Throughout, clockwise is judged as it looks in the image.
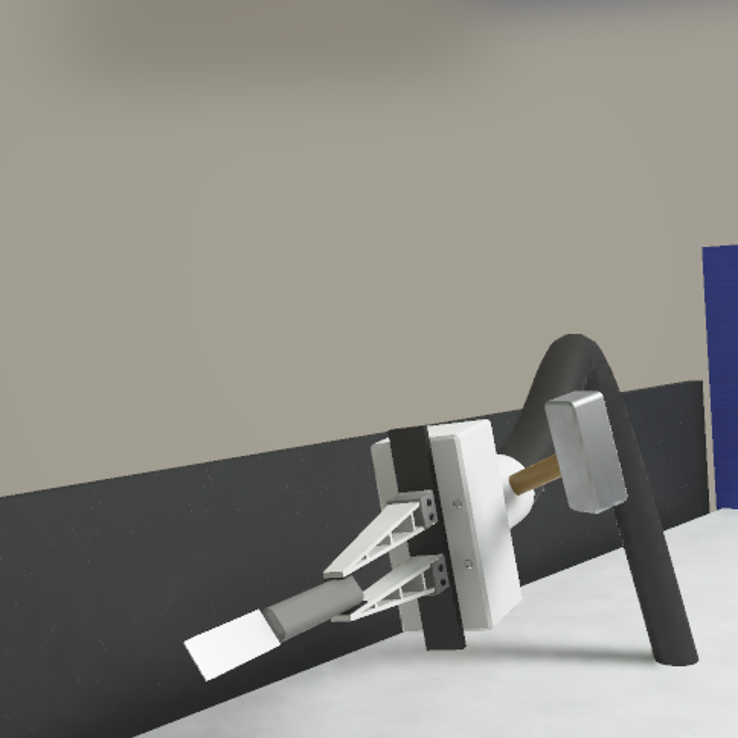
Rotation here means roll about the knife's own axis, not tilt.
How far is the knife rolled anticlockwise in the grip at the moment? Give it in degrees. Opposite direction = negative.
31
